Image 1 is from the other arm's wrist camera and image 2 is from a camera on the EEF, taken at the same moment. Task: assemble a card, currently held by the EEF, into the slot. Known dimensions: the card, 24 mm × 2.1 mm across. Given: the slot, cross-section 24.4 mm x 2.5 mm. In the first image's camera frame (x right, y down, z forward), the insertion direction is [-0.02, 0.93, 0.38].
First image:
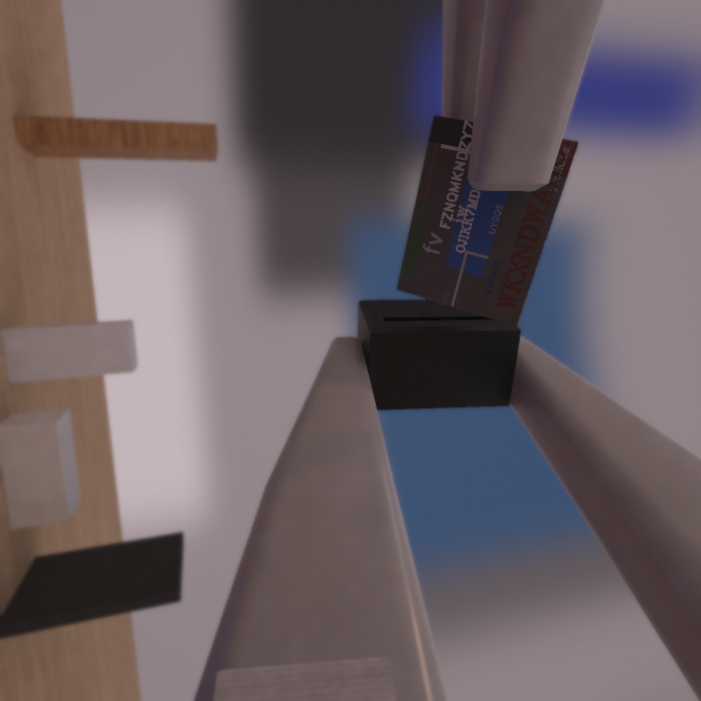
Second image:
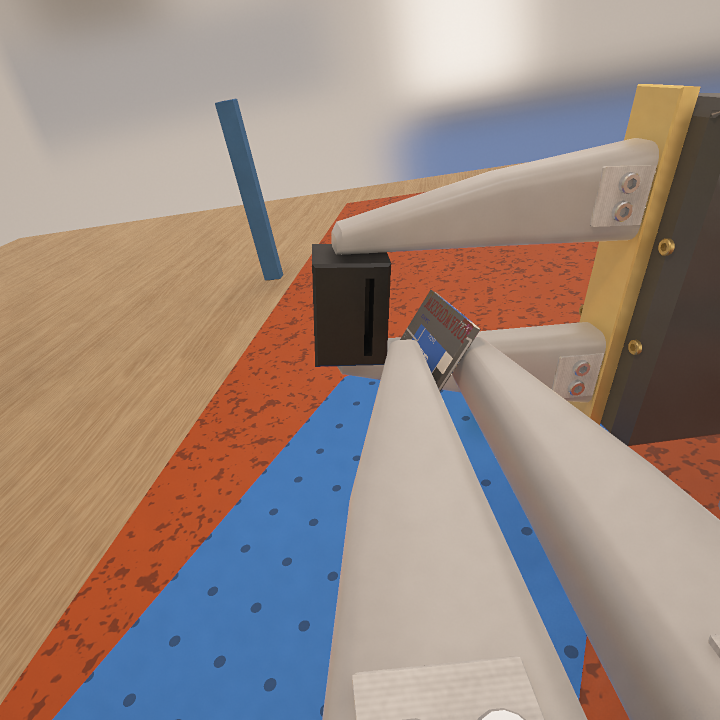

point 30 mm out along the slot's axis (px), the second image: [381, 372]
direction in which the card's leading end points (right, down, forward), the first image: [-0.16, 0.88, 0.44]
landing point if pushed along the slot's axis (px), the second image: [406, 318]
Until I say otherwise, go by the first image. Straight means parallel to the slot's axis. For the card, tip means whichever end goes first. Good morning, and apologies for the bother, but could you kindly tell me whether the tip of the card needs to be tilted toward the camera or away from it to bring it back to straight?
Toward
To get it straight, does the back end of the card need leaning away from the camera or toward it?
Away from the camera
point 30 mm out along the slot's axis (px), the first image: [452, 172]
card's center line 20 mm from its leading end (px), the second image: [431, 354]
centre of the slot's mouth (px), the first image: [439, 318]
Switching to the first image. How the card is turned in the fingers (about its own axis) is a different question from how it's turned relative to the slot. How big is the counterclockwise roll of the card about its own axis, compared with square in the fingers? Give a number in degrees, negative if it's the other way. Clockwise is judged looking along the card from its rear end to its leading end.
-30
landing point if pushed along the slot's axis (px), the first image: [452, 336]
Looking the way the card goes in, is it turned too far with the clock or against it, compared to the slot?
With it
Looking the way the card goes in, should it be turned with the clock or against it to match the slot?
Against it
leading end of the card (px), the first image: [455, 306]
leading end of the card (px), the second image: [410, 328]
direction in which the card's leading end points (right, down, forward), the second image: [-0.17, -0.37, 0.92]
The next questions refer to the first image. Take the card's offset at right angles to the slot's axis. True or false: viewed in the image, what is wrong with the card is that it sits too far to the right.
True
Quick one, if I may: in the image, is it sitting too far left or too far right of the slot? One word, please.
right
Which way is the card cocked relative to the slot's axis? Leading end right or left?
left
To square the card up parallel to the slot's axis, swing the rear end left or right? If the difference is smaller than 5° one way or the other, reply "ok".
left
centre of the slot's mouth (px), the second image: [368, 318]
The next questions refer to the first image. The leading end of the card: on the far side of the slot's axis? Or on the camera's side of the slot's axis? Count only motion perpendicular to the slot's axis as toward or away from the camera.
camera's side
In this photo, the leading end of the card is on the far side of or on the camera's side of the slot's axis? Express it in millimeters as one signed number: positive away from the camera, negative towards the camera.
-11
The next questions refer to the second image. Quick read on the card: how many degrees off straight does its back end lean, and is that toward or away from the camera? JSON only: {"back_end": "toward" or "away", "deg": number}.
{"back_end": "toward", "deg": 6}
